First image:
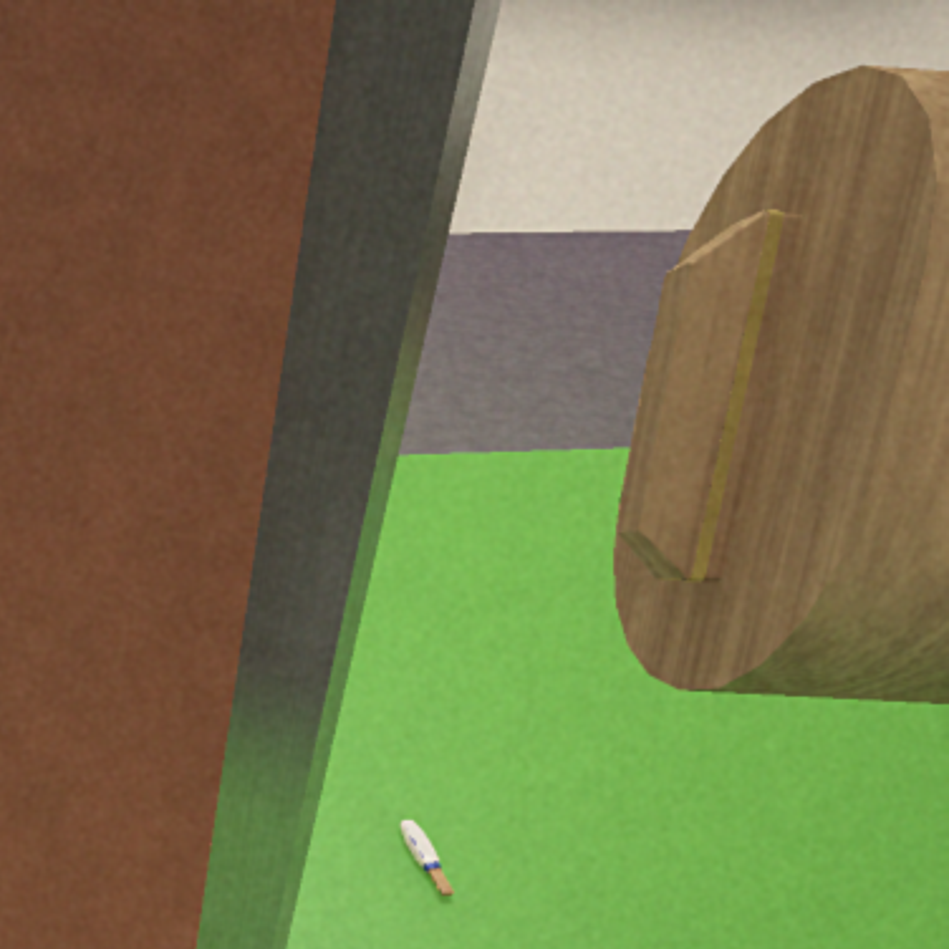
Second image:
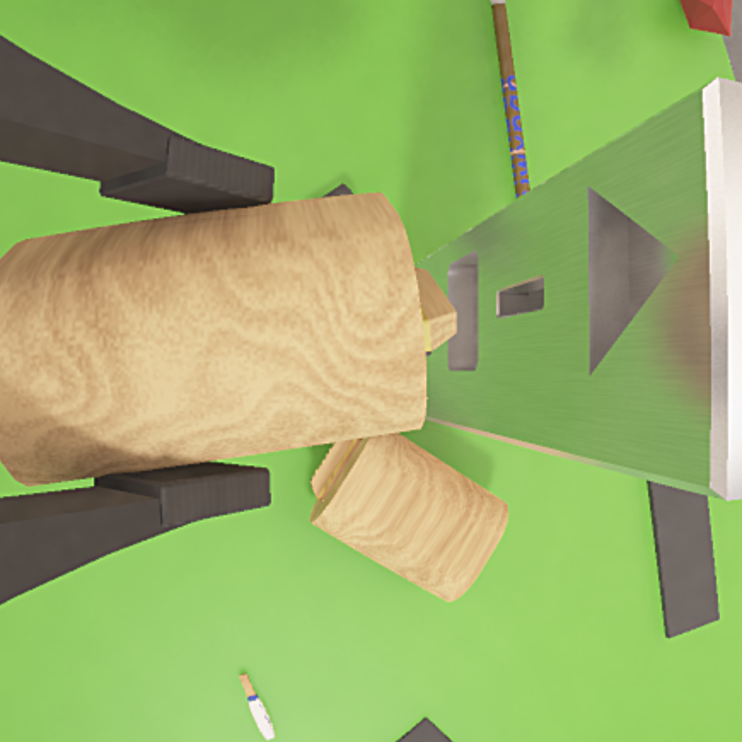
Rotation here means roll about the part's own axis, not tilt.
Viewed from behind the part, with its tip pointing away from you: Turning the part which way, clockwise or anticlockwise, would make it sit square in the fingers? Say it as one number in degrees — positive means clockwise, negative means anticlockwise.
-26

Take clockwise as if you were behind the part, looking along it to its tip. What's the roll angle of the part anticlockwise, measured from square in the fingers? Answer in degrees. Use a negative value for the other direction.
-26

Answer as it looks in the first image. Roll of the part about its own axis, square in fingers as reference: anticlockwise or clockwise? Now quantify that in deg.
anticlockwise, 26°
